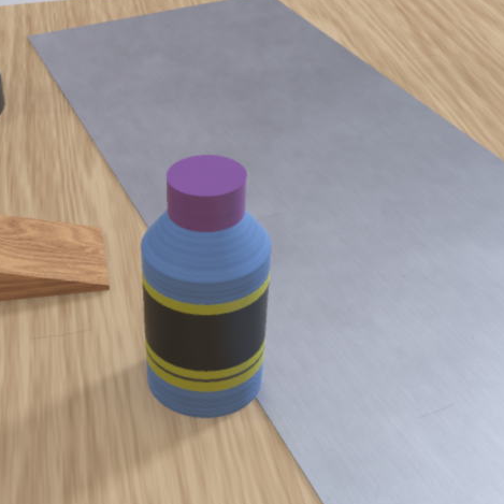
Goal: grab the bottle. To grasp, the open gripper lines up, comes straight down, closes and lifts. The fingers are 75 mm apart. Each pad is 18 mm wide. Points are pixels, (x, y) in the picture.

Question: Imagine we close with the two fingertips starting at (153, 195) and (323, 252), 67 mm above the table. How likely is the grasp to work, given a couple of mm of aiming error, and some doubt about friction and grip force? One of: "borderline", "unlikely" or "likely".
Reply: borderline
